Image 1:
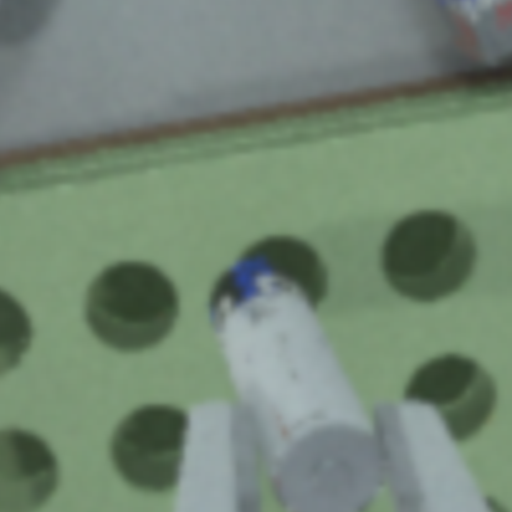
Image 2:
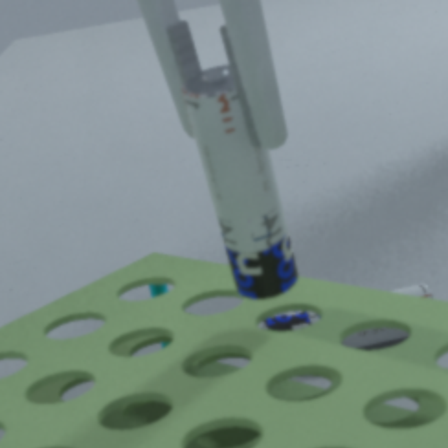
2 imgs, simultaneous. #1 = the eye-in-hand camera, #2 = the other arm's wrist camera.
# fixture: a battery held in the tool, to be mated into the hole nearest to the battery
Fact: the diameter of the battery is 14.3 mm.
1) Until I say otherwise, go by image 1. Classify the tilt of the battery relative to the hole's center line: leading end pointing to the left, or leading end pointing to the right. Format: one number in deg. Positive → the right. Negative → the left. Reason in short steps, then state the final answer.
Leading end at x=254, y=301
50 mm back along its center line: x=330, y=474
If it were straight, that would be at x=276, y=404
The difference has a component of 56.1 px to the right
At about 8.36 px/mm, that's 56.1 / 8.36 = 6.7 mm
Its back end leans asin(6.7 / 50) = 8° that way, so its leading end points to the left
So: -8
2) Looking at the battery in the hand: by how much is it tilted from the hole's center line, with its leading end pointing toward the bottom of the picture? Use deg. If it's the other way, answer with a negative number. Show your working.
Leading end at x=254, y=301
50 mm back along its center line: x=330, y=474
If it were straight, that would be at x=276, y=404
The difference has a component of 74.4 px toward the bottom of the picture
At about 8.03 px/mm, that's 74.4 / 8.03 = 9.3 mm
Its back end leans asin(9.3 / 50) = 11° that way, so its leading end points toward the top of the picture
So: -11
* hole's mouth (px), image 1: x=280, y=282
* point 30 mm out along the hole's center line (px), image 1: x=295, y=333
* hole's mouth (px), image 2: x=288, y=317
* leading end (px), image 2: x=267, y=282
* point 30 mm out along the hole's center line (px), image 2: x=268, y=190
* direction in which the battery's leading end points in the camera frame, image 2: [0.22, 0.80, 0.56]
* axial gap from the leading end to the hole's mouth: 8.0 mm
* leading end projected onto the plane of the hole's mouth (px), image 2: x=272, y=314
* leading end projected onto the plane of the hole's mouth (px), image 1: x=251, y=288
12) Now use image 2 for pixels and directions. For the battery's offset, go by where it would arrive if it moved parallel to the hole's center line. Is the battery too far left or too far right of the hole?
left
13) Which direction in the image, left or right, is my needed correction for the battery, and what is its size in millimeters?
Right, 3.5 mm
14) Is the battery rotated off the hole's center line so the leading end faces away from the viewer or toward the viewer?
away
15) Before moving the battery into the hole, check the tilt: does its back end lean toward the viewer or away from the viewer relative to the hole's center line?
toward
